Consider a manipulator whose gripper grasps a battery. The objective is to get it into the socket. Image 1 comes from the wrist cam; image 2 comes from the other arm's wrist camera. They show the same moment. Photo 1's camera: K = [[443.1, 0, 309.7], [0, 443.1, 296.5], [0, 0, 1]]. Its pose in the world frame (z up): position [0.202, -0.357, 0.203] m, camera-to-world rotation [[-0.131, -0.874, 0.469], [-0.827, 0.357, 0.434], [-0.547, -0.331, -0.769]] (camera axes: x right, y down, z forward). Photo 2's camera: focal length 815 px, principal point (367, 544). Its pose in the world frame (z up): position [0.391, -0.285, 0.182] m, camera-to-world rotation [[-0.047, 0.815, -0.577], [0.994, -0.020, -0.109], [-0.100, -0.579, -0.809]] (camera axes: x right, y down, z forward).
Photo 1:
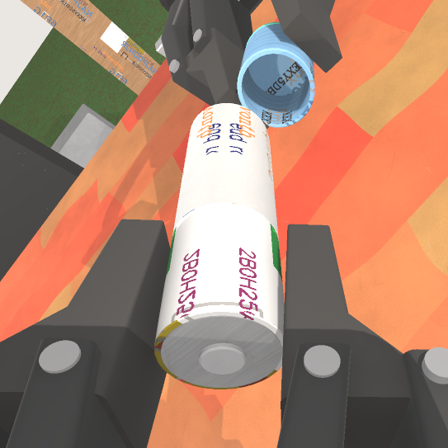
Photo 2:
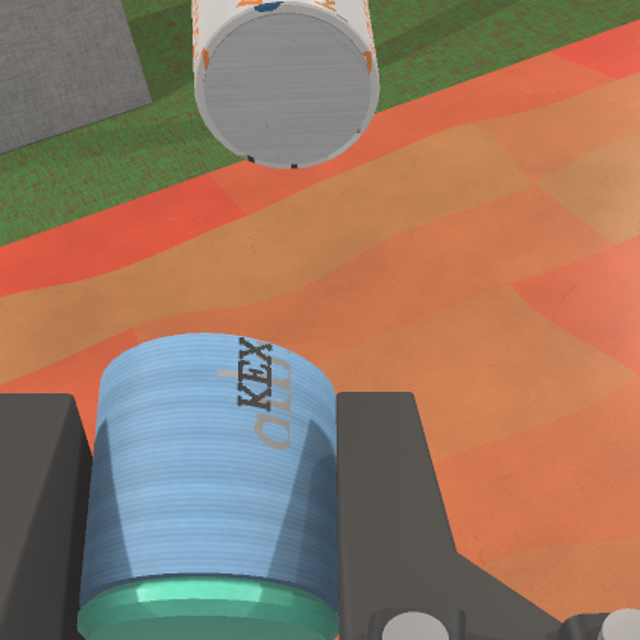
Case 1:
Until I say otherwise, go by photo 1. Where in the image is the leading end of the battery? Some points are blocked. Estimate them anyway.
(230, 141)

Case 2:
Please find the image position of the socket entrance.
(276, 90)

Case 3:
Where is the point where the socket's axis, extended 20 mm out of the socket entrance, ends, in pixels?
(273, 119)

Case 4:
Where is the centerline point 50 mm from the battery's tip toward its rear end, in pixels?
(225, 269)

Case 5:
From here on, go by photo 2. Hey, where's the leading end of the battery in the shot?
(288, 96)

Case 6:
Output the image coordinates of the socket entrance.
(221, 397)

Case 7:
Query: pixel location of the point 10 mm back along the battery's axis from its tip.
(283, 37)

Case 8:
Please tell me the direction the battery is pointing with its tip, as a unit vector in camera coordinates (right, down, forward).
[0.10, 0.92, -0.39]

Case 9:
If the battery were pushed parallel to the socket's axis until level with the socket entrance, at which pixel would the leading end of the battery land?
(286, 357)

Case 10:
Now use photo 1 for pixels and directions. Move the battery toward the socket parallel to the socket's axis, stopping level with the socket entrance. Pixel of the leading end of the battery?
(242, 88)

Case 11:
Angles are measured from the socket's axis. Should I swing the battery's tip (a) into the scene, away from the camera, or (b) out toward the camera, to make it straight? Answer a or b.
b

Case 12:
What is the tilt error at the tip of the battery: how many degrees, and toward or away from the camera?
2° away from the camera
